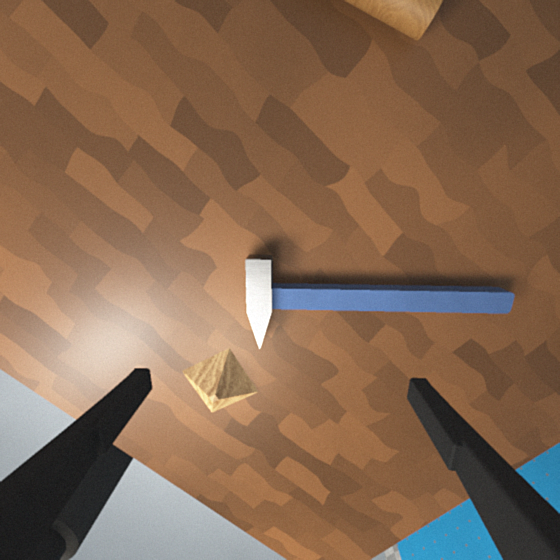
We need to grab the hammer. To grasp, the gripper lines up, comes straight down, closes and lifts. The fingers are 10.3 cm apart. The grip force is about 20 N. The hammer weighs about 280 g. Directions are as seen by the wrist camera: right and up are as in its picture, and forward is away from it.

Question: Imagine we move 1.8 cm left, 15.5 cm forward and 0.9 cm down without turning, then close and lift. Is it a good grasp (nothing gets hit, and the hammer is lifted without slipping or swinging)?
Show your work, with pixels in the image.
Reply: Open fingertips: (208, 330) and (314, 333)
Their height above the table: 0.7 cm
Way in: clear.
The fingers overlap it by 1.5 cm from their tips.
Width at the pads: 0.7 cm
Once gripped, the pads press on it about 15° from head-on.
Weight: about 280 g
Center of mass: (278, 294), 4.3 cm horizontally from the middle of where it's gripped
The pads can hold that.
Answer: Yes.

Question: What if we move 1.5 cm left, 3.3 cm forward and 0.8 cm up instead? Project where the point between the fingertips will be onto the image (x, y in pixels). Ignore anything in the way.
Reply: (250, 344)
